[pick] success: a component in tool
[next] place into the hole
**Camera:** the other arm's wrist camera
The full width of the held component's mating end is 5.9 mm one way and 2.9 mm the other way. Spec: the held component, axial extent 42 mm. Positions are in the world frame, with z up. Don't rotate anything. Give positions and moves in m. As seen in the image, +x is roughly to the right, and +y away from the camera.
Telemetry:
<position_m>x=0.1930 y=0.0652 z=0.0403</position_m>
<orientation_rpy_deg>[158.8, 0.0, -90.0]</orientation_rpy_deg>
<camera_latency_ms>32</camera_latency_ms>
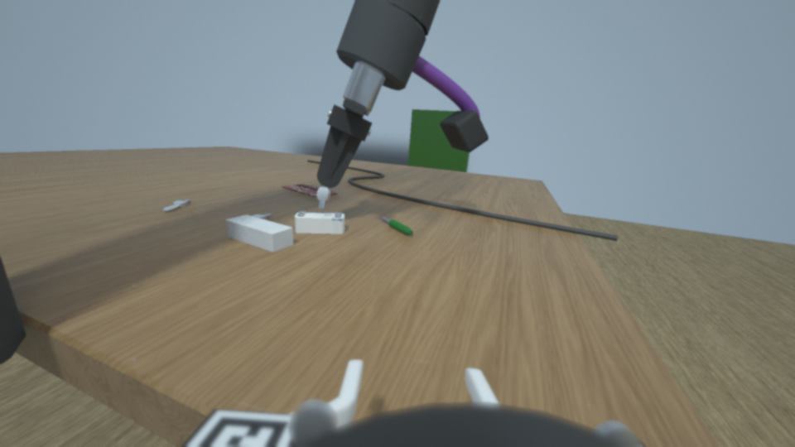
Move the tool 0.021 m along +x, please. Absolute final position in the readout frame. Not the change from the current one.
x=0.2140 y=0.0652 z=0.0403
